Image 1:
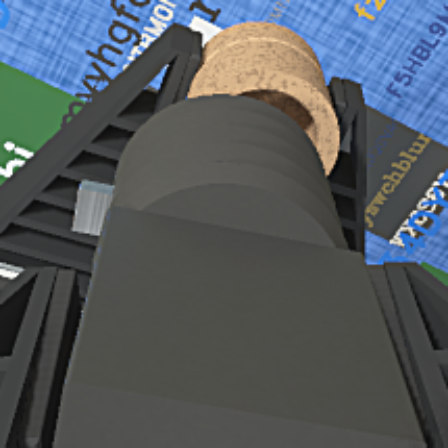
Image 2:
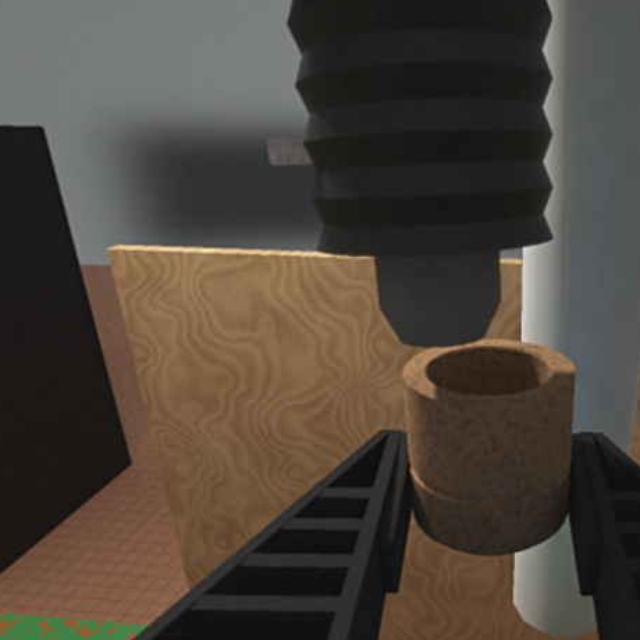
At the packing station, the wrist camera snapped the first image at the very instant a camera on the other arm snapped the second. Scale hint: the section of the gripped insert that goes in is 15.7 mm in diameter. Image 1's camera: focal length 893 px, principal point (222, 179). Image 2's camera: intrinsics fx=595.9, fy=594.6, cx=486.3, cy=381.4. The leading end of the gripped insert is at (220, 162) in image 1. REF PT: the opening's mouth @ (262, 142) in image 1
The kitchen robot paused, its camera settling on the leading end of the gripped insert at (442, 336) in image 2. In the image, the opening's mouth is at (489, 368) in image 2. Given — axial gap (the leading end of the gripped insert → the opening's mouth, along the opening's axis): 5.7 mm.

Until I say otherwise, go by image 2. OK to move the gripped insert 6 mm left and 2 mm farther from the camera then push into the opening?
Not yet. That move goes the wrong way. Tilt the gripped insert's back end 5 deg closer to the camera, pivoting on its tip. Shift the gripped insert 6 mm right and 2 mm farther from the camera. Then guide it straight in.
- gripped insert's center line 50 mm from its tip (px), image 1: (223, 356)
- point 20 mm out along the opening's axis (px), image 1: (269, 208)
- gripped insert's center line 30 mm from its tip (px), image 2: (425, 83)
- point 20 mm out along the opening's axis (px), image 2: (487, 221)
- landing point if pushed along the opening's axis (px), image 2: (444, 375)
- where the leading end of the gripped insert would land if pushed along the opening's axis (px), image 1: (219, 145)
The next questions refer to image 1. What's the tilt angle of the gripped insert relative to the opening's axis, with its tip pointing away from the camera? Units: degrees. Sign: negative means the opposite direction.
5
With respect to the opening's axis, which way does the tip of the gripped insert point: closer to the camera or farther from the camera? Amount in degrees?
farther, 5 deg
